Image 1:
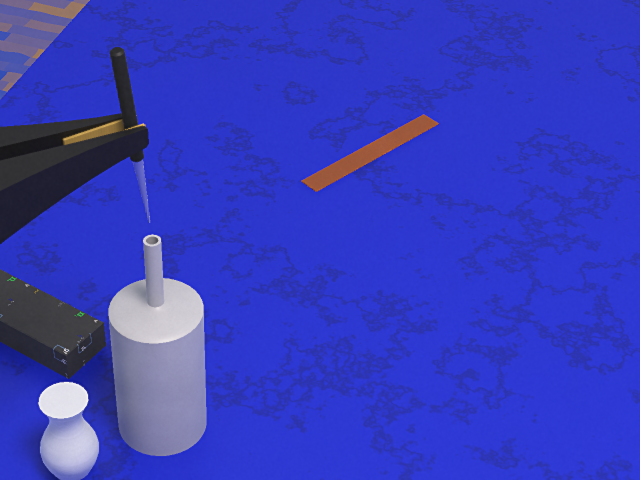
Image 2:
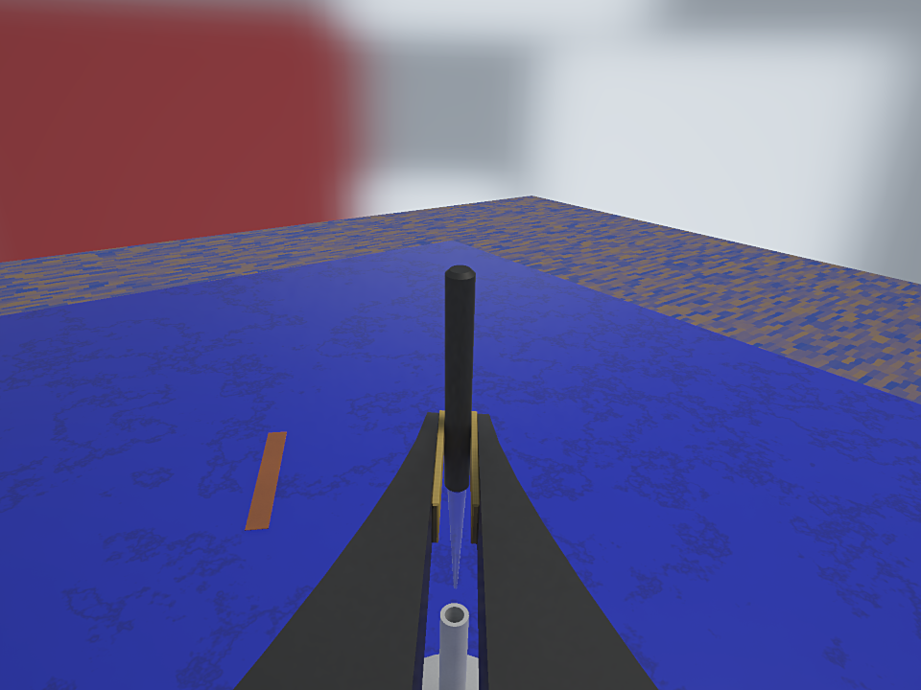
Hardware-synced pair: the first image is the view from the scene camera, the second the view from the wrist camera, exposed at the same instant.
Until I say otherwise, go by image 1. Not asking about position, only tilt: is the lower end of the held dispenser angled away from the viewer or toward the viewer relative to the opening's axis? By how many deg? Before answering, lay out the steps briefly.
If it were straight, the held dispenser would be seen about 50° from end-on
It's seen about 48° from end-on
Its tail end leans 50 - 48 = 2° toward the viewer, so its lower end points away from the viewer
=> away, 2°

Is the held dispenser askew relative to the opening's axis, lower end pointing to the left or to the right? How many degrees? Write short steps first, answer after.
Lower end at [149, 222]
50 mm back along its center line: [134, 142]
If it were straight, that would be at [144, 139]
The difference has a component of 10.4 px to the left
At about 2.19 px/mm, that's 10.4 / 2.19 = 4.7 mm
Its tail end leans asin(4.7 / 50) = 5° that way, so its lower end points to the right
=> right, 5°

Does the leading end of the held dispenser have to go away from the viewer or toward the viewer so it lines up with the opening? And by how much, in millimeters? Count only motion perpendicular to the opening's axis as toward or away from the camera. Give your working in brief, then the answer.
Image 1: lower end at [149, 222], opening at [152, 240]
Image 2: lower end at [455, 587], opening at [454, 614]
Let g be the gap along the axis, d the offset away from image 1's camera, and s the offset to the right in image 1
s ≈ -0.8 mm
In image 1 it looks 8.9 mm out along the axis: 0.76 g + 0.65 d = 8.9
In image 2 it looks 0.0 mm across the axis (right is positive): -0.9 d + 0.43 s = 0.0
Solving: g = 12.0 mm, d = -0.4 mm
=> away, 0.4 mm
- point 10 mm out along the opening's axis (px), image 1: [151, 224]
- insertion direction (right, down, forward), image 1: [-0.04, 0.76, 0.65]
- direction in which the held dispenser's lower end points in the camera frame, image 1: [0.05, 0.73, 0.69]
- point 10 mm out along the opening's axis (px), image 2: [455, 590]
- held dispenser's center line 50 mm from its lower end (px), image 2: [457, 457]
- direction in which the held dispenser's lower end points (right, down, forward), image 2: [-0.01, 0.87, 0.50]
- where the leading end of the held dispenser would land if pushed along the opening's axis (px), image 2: [454, 616]
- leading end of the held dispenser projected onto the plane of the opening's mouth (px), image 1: [150, 241]
